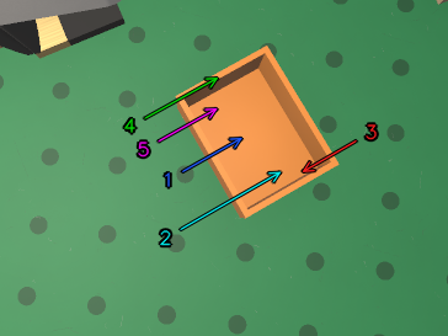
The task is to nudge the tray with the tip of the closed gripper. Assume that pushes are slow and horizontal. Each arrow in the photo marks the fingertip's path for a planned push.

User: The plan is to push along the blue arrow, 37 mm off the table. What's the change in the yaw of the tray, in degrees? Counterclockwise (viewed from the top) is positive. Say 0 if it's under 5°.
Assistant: 0
